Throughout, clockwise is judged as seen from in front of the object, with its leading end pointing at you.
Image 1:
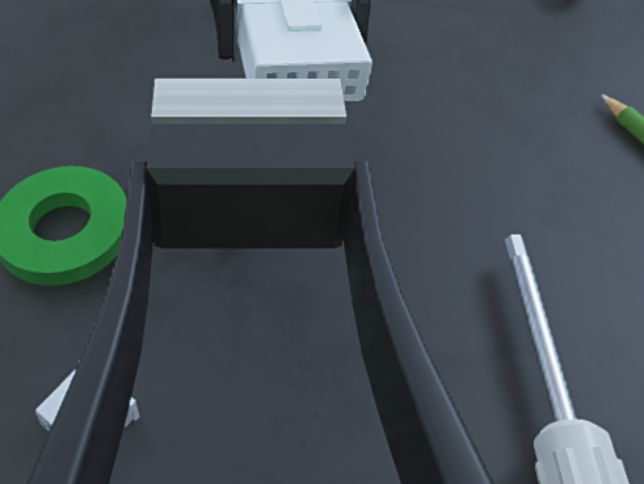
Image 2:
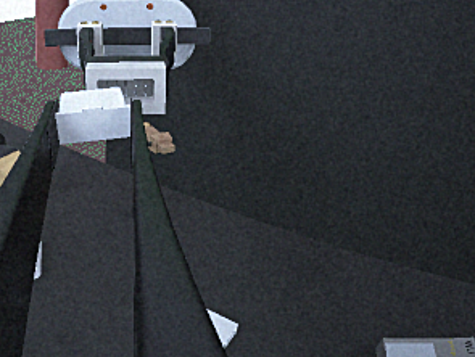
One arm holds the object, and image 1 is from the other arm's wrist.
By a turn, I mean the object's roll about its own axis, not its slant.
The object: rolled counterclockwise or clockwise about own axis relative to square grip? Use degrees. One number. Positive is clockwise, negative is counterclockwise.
3
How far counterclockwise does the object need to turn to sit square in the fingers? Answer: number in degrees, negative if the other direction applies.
3
